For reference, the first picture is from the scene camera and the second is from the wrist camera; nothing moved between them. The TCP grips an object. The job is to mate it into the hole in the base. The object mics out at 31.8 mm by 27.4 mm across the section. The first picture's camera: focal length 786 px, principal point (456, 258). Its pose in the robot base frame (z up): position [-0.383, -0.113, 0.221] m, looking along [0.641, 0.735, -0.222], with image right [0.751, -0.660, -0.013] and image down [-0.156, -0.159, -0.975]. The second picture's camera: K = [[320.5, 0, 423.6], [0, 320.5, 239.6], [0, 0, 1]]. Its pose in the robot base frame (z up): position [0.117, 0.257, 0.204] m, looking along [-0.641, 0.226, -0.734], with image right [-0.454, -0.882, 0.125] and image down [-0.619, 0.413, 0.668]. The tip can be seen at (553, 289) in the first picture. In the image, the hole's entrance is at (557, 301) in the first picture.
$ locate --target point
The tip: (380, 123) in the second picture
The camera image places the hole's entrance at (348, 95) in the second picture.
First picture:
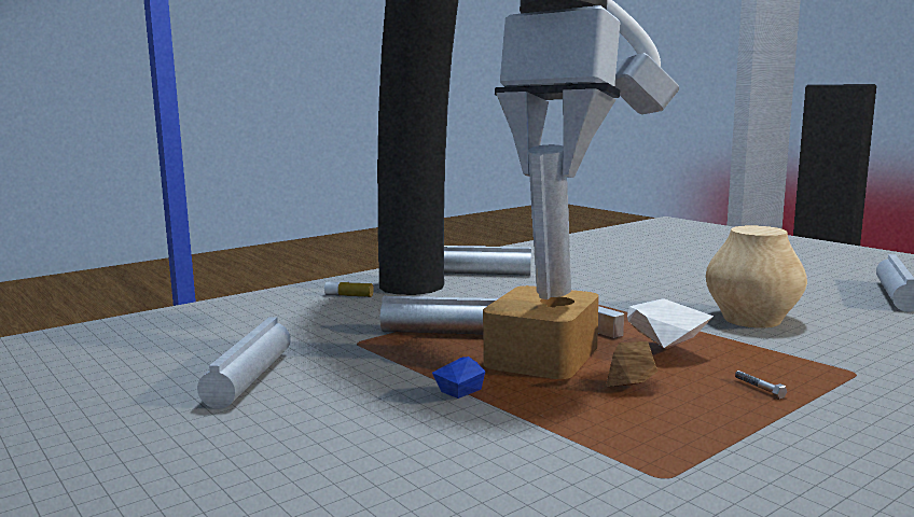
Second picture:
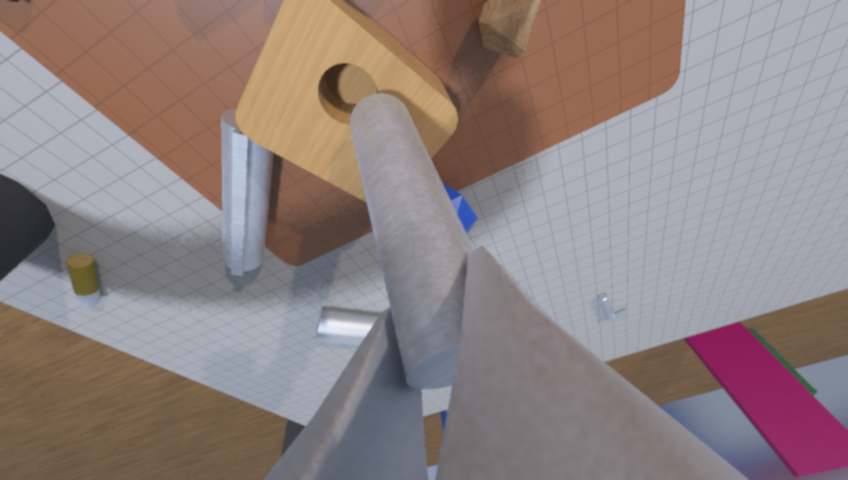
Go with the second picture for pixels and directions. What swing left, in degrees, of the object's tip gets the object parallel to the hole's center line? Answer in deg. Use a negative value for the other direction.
-9

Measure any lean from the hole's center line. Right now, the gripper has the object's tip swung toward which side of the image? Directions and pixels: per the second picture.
Left

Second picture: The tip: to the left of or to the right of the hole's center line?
right

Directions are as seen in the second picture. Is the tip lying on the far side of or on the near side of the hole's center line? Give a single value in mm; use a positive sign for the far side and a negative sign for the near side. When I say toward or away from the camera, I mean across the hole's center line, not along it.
6.1

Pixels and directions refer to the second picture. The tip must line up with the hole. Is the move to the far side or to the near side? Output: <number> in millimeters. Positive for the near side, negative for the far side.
6.1

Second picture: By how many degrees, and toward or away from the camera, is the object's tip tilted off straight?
5 degrees, toward the camera.

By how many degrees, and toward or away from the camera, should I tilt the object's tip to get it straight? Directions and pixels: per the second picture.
5 degrees, away from the camera.

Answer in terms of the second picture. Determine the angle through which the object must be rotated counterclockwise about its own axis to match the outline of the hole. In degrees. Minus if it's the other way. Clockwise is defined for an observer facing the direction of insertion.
8
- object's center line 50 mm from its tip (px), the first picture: (550, 230)
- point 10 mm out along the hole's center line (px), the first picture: (557, 289)
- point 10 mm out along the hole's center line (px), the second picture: (347, 103)
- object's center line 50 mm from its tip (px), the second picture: (404, 193)
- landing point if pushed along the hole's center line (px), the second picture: (379, 112)
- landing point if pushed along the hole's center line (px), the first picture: (553, 306)
